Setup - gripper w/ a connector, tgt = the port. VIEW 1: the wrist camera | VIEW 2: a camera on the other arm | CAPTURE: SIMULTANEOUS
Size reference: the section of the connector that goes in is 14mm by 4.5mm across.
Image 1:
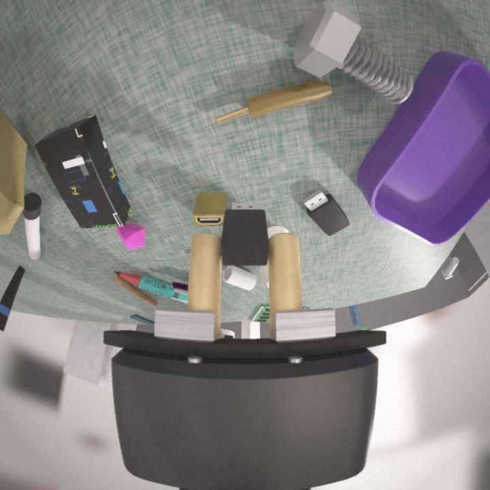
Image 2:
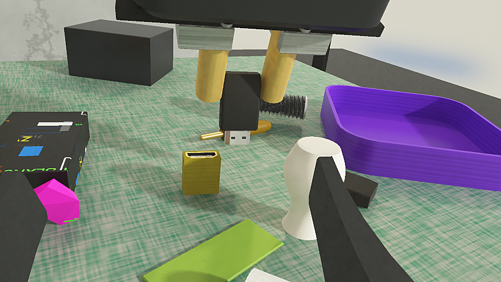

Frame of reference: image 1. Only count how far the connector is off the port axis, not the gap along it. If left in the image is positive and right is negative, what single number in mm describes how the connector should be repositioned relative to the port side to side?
+19.9 mm

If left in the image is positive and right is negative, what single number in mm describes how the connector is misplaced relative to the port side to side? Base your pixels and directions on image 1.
-19.9 mm

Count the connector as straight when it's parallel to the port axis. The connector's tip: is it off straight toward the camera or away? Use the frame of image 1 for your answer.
Away, by 6°.

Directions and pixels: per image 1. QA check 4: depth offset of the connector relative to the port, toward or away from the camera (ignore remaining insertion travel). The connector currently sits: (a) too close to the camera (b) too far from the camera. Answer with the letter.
a
